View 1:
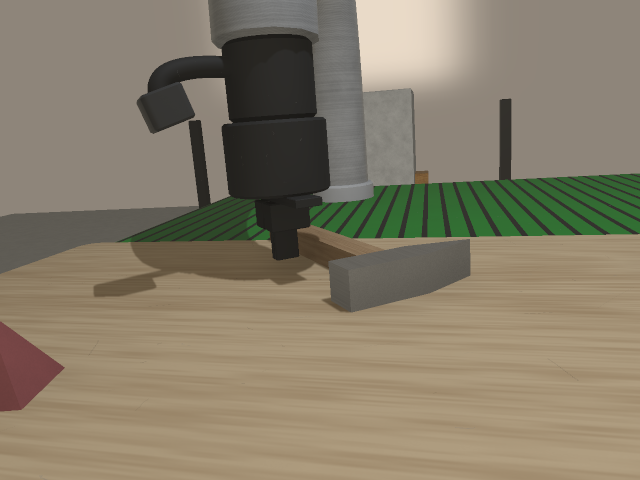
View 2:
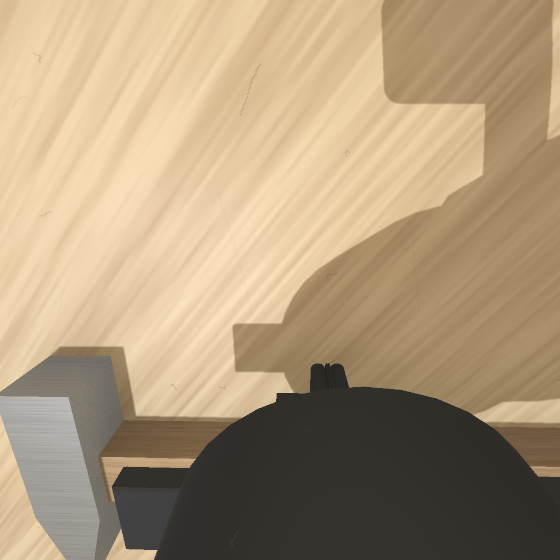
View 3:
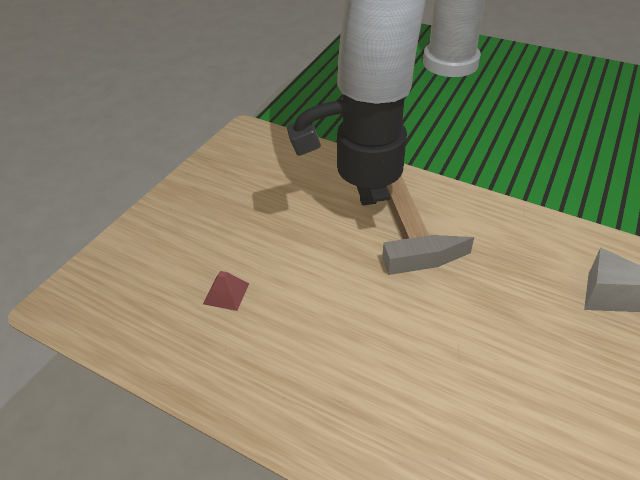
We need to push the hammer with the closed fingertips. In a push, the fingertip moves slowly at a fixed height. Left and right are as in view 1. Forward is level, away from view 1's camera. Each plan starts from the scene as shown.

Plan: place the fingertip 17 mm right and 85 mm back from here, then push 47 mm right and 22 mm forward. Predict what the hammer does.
It slides along with almost no turn.

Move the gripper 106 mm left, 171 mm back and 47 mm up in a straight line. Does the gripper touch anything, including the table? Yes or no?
No

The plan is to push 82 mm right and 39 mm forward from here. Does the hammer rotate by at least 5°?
Yes.

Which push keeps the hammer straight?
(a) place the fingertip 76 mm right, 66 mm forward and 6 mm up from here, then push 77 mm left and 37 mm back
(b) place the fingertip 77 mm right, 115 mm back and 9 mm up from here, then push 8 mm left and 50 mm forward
(b)

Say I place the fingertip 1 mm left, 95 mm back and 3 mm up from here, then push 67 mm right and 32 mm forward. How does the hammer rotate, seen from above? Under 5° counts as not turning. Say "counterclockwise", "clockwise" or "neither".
neither

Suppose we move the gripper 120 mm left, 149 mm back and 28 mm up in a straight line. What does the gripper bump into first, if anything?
Nothing

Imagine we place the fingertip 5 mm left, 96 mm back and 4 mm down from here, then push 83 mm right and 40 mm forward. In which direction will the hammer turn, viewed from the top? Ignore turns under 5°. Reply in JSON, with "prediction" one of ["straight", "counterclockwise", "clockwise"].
{"prediction": "straight"}

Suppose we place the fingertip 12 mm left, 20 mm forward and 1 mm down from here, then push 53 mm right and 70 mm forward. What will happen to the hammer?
It slides, and turns clockwise by about 25° (seen from above).

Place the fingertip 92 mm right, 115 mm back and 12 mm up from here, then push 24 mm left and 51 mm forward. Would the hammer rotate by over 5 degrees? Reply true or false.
false

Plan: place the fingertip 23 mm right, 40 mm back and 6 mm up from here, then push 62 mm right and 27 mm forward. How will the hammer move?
It slides, and turns clockwise by about 50° (seen from above).
